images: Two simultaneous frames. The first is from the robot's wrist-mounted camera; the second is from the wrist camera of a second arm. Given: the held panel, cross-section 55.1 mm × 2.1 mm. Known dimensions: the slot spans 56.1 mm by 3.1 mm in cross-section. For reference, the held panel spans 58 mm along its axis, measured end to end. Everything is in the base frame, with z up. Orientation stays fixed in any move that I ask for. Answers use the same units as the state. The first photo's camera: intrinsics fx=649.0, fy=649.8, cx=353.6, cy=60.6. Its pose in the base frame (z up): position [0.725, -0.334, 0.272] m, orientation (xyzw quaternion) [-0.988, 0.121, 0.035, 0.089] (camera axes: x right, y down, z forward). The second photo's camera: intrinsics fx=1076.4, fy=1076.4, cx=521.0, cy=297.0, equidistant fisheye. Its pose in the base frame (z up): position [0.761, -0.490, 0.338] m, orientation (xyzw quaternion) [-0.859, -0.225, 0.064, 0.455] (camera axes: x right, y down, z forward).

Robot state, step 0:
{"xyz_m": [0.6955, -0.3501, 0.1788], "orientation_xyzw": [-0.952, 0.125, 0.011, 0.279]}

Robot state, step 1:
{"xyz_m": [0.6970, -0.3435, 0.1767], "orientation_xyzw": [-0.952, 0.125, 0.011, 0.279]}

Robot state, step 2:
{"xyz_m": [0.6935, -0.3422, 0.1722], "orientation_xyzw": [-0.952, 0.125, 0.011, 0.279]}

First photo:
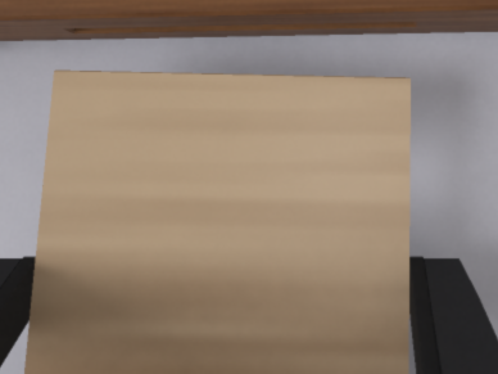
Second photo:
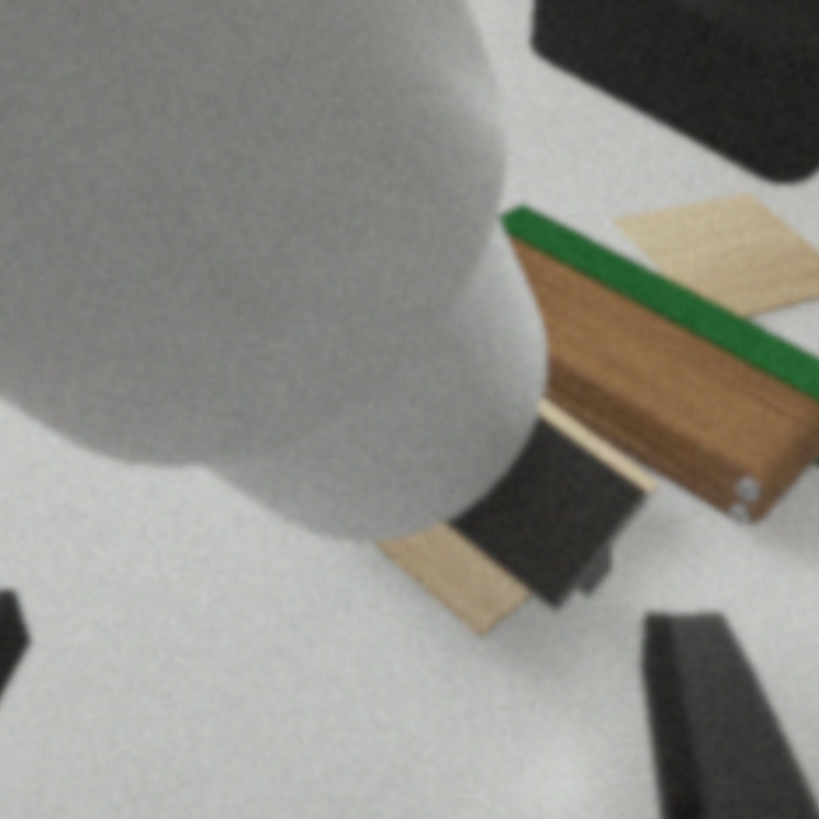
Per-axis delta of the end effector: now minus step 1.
[-0.0035, 0.0013, -0.0045]
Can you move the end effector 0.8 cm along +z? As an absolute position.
[0.6935, -0.3422, 0.1802]
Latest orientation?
[-0.952, 0.125, 0.011, 0.279]
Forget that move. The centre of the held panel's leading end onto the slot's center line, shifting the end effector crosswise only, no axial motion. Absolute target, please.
[0.6936, -0.3422, 0.1707]
